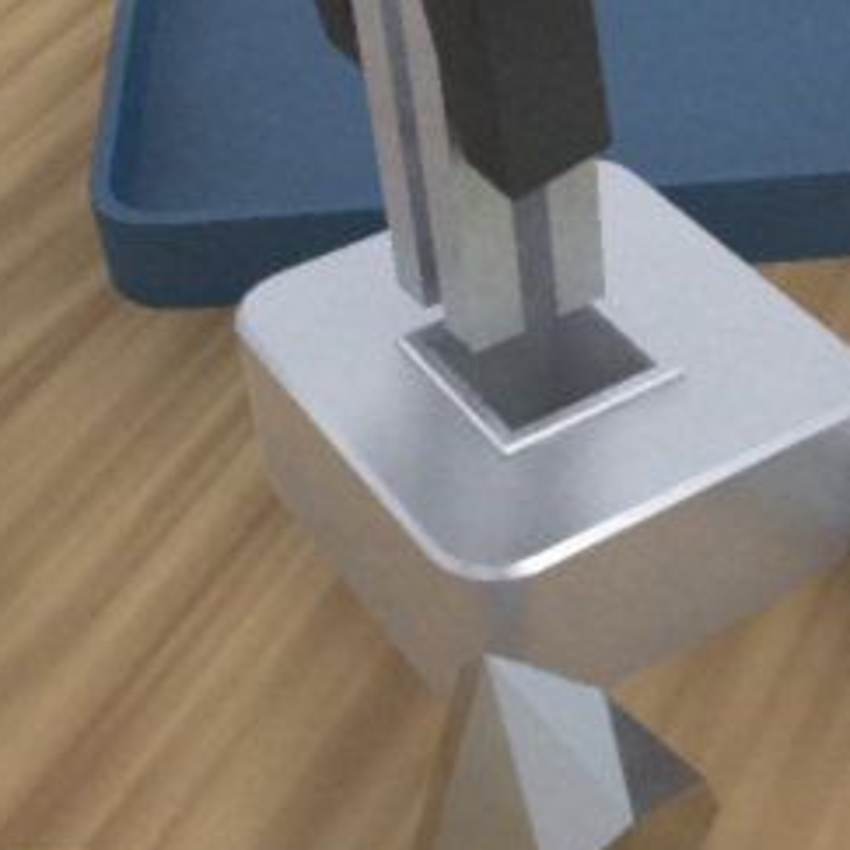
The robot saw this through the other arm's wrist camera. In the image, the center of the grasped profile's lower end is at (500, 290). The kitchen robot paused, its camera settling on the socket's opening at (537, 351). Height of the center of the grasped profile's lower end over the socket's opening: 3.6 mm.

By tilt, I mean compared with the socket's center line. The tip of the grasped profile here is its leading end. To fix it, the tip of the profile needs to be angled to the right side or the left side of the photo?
It needs to be angled to the left side.
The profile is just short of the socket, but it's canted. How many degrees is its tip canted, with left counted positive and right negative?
-3°
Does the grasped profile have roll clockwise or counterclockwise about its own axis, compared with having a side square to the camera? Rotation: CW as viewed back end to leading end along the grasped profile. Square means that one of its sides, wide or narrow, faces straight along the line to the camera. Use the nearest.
Counterclockwise
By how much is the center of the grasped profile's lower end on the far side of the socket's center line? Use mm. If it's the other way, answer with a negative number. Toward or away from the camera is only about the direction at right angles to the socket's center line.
5.4
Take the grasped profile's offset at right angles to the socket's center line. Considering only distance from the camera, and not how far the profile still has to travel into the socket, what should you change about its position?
Move it closer to the camera
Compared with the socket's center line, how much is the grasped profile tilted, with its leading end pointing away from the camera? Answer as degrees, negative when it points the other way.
-4
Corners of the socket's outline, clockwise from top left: (427, 339), (560, 282), (650, 364), (513, 427)
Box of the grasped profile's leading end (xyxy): [398, 233, 605, 352]
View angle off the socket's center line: 50°
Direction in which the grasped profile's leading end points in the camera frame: [0.08, 0.74, 0.67]
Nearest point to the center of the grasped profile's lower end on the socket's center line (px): (536, 323)
